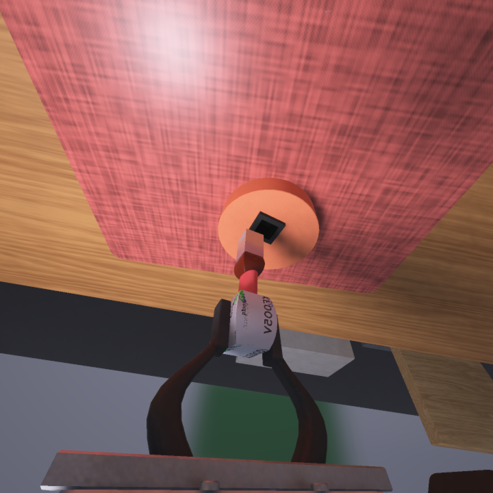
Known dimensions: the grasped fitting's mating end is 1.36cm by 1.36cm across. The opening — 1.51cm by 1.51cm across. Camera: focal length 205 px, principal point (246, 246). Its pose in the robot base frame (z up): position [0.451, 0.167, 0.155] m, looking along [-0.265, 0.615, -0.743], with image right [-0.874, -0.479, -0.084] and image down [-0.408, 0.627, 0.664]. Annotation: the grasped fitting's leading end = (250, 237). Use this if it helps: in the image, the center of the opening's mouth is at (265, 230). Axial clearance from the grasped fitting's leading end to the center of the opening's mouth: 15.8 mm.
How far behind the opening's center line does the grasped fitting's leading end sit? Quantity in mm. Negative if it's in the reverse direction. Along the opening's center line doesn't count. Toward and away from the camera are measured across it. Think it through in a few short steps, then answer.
Tip at (250, 237), opening at (265, 230)
Gap along the axis ≈ 15.8 mm
Pushed straight in, it lands at (252, 224)
Its miss has a component of 4.9 px toward the viewer
Scale that way ≈ 1.03 px/mm
Offset = 4.9 / 1.03 = 4.8 mm
Answer: -4.8
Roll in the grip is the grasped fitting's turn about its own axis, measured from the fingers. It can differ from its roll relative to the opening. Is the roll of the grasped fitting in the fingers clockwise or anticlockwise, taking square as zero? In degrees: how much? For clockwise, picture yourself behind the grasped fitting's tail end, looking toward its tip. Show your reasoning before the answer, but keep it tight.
Across its tip, its midline runs from (242, 234) to (258, 240)
Square in the fingers, that would run from (242, 234) to (258, 240)
So it's rolled about 0°
Answer: 0°
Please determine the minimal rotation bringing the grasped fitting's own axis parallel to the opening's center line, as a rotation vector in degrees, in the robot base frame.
[6, 5, 0]
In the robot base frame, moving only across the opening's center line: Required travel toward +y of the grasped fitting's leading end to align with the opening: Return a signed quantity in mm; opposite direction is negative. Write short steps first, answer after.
Move to the right ≈ 10.9 mm, along [-0.88, -0.47, 0.00]
Move away from the viewer ≈ 4.7 mm, along [-0.47, 0.88, 0.00]
y: 10.9 × -0.47 + 4.7 × 0.88 = -1.0 mm
Answer: -1.0
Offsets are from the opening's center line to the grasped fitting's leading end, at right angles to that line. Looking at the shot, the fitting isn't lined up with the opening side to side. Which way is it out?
Left
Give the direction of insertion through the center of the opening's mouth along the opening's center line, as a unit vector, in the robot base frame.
[0.00, 0.00, -1.00]
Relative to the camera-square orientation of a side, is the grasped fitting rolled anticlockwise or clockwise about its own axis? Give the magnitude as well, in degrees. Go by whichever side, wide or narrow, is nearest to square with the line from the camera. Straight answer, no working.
Clockwise, 24°
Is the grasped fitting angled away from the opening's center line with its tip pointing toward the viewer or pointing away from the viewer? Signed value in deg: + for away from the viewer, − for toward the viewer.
-8
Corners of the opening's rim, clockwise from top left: (262, 219), (279, 227), (269, 240), (253, 232)
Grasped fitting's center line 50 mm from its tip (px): (246, 301)
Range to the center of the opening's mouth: 16.3 cm
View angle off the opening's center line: 37°
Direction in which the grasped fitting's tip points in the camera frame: [0.06, -0.76, 0.65]
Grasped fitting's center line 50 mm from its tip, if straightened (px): (244, 295)
